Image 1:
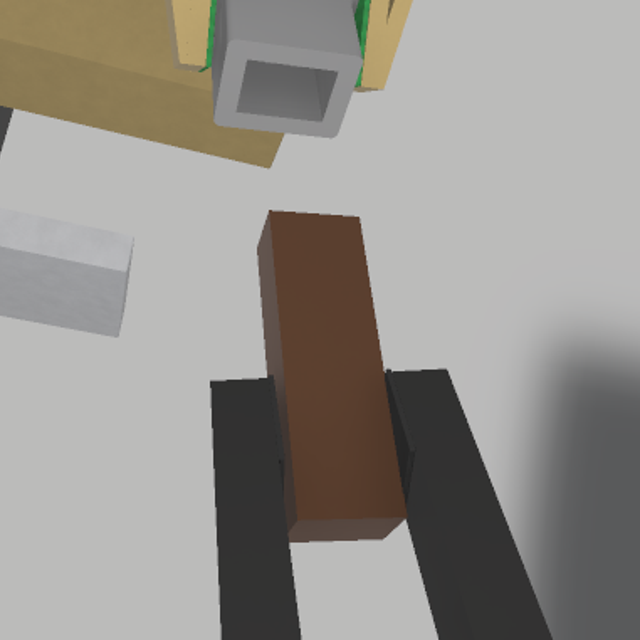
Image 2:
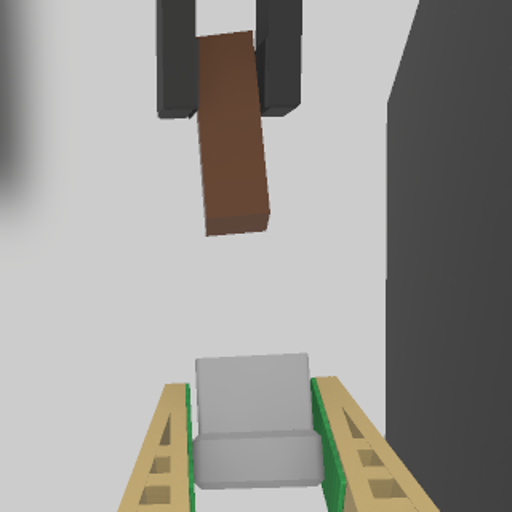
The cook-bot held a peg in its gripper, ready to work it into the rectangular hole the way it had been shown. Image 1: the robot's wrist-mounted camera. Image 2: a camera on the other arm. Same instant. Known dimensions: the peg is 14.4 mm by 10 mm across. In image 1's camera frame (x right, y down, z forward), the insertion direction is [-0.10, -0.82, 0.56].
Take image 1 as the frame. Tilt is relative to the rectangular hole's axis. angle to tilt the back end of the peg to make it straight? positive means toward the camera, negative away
+4°
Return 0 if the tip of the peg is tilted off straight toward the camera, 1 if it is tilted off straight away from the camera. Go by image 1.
0
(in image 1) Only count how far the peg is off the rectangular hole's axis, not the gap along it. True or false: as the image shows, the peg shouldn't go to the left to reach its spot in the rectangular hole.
False
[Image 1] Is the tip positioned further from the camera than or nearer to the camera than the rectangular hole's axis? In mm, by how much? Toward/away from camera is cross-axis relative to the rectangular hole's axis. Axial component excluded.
Further, 0.3 mm
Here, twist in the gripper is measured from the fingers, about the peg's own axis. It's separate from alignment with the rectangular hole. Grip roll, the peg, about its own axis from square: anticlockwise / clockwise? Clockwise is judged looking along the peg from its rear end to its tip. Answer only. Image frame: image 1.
Clockwise
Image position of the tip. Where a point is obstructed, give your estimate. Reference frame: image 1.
[307, 232]
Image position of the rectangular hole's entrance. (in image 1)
[286, 92]
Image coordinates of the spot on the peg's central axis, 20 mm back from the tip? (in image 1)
[320, 343]
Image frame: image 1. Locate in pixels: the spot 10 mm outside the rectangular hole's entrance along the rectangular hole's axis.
[290, 131]
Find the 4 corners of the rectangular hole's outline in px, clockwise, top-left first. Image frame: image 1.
[247, 59], [338, 71], [322, 122], [235, 112]
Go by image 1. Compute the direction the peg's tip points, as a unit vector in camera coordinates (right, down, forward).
[-0.10, -0.86, 0.50]
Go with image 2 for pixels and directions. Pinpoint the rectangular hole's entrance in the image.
[248, 363]
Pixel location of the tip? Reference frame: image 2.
[237, 225]
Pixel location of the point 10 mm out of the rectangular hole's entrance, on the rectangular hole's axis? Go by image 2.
[246, 320]
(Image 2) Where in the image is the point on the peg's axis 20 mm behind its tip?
[230, 147]
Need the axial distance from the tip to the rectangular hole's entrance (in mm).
32.9 mm
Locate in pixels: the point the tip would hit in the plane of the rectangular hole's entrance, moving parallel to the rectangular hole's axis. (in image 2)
[244, 363]
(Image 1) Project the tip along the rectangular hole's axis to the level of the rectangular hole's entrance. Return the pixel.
[290, 92]
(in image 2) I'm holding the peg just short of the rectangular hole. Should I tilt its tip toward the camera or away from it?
Away from the camera.
